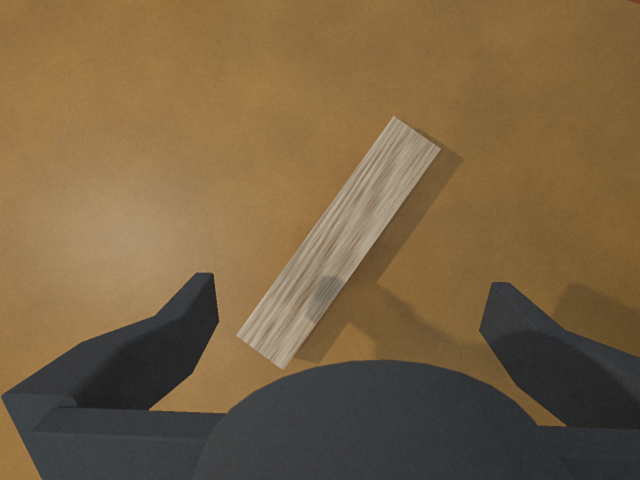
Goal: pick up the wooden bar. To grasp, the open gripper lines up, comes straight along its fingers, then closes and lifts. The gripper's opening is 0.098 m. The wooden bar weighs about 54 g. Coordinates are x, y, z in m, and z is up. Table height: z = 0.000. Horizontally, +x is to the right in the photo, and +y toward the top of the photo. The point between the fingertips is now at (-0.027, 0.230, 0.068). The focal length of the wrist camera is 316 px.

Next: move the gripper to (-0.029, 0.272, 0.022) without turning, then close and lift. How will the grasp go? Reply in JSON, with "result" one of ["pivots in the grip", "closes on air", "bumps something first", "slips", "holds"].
{"result": "slips"}

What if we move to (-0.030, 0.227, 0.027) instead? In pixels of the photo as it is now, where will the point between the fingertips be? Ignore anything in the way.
(337, 295)

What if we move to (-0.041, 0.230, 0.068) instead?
(312, 303)

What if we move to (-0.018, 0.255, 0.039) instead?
(364, 238)
